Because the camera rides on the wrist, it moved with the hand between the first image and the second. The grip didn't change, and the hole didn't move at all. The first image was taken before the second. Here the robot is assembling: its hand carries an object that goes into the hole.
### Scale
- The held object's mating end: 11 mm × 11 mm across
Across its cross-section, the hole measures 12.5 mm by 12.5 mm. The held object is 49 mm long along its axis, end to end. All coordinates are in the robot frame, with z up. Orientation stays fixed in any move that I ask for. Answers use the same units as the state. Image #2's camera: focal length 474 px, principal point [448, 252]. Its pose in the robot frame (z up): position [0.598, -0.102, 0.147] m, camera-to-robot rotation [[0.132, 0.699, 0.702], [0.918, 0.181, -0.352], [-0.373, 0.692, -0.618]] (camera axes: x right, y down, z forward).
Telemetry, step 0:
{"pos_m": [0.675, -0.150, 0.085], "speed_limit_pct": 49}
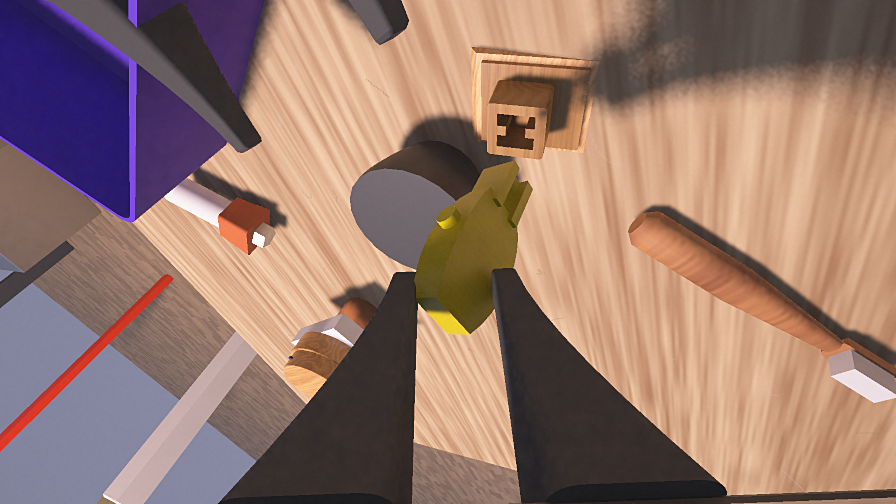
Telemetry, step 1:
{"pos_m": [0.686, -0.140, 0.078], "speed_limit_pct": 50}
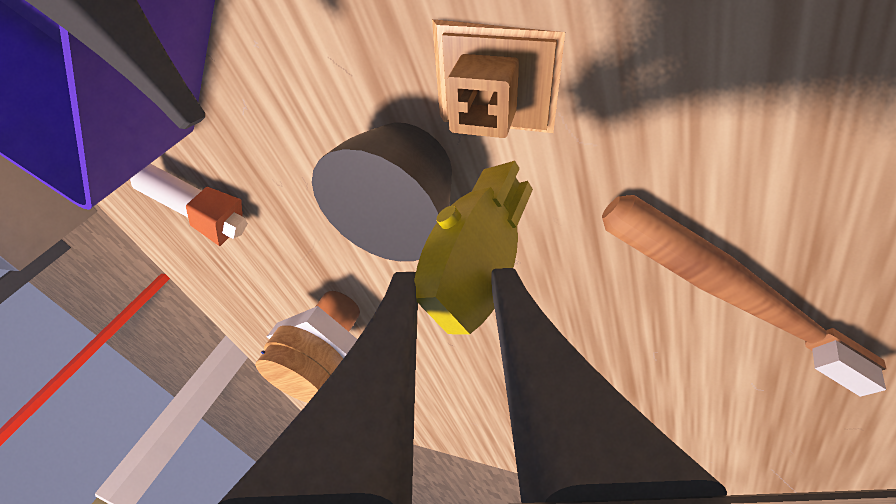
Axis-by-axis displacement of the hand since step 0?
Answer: [0.011, 0.010, -0.007]

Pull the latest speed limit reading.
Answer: 50%
